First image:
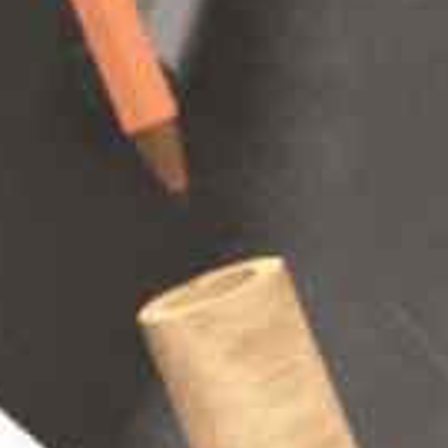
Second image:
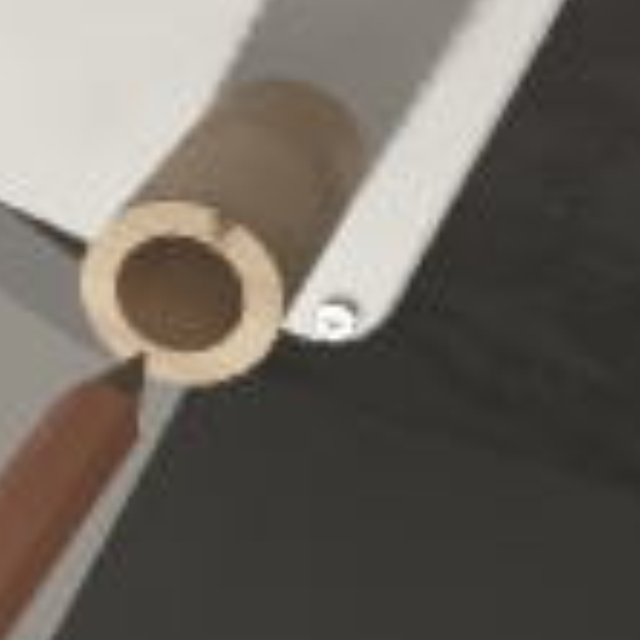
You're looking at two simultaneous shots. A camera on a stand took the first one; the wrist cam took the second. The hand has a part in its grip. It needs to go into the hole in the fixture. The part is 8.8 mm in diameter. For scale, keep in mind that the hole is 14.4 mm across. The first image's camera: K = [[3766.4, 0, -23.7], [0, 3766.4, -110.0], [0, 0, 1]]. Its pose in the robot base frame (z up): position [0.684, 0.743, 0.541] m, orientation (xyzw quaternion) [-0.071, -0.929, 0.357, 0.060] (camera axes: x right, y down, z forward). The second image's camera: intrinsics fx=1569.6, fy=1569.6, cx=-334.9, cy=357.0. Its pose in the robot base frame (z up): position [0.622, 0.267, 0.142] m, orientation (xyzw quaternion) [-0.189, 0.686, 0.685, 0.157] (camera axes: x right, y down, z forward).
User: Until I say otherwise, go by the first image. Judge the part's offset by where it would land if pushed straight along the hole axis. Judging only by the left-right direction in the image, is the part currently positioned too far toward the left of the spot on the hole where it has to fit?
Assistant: No
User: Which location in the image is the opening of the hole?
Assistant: (210, 289)
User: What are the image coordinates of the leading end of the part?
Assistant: (187, 212)
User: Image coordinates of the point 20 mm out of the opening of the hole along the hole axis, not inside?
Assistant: (159, 160)
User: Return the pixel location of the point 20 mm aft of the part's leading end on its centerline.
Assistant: (136, 82)
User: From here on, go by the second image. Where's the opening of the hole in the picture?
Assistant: (178, 294)
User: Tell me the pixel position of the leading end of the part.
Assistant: (143, 354)
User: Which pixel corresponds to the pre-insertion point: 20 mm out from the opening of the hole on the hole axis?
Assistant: (119, 375)
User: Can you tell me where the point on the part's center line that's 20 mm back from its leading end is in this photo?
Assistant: (78, 445)
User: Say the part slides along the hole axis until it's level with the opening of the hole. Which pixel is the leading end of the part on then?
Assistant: (177, 307)
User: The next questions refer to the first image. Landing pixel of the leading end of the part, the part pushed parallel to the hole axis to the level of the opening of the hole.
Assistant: (218, 288)
